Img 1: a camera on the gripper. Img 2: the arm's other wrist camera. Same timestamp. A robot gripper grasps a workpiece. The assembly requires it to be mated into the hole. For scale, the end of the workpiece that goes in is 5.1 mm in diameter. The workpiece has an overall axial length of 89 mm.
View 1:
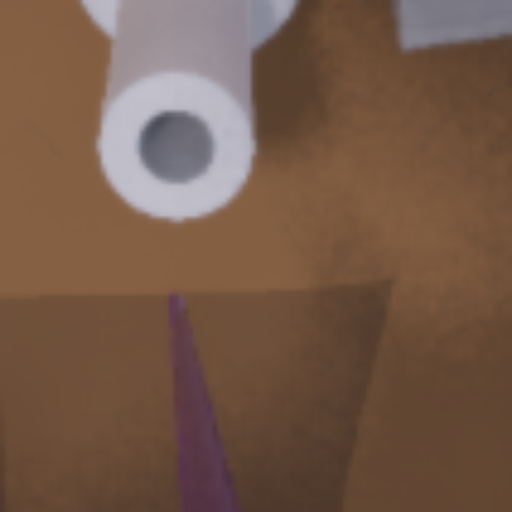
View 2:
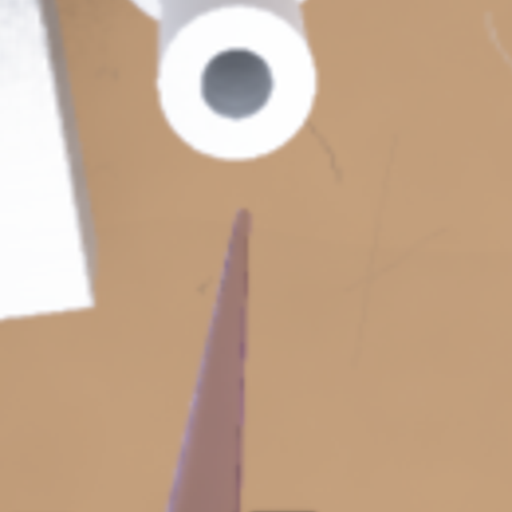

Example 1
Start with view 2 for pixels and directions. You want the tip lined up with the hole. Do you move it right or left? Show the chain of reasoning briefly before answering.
Tip at [243, 214], hole at [236, 84]
Gap along the axis ≈ 30.9 mm
Pushed straight in, it lands at [229, 84]
Its miss has a component of 6.9 px left
Scale that way ≈ 11.21 px/mm
Offset = 6.9 / 11.21 = 0.6 mm
=> right
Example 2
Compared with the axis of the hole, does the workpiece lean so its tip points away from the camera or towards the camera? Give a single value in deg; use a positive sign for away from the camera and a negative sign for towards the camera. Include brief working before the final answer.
If it were straight, the workpiece would be seen about 22° from end-on
It's seen about 24° from end-on
Its back end leans 24 - 22 = 2° away from the camera, so its tip points towards the camera
=> -2
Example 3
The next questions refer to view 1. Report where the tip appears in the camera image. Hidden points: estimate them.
[174, 298]
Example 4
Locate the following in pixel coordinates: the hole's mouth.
[176, 147]
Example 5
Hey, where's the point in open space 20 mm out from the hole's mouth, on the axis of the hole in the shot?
[170, 240]
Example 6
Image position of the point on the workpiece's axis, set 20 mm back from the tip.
[193, 411]
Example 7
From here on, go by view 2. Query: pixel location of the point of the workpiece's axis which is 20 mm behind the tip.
[227, 331]
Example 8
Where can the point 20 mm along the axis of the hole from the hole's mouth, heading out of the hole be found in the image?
[245, 164]
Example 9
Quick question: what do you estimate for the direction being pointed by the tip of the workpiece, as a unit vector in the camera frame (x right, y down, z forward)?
[0.09, -0.55, 0.83]
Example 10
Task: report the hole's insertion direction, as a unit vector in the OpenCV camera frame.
[-0.01, -0.52, 0.86]
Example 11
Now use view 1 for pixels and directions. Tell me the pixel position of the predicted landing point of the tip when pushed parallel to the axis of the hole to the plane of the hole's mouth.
[183, 146]
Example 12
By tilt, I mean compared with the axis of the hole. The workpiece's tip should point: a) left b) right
b
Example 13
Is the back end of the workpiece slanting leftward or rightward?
It slants rightward.
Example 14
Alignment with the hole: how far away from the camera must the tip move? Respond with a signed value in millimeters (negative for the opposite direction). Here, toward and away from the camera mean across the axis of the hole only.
0.1
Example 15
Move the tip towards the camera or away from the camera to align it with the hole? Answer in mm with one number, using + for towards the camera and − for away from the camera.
-0.1
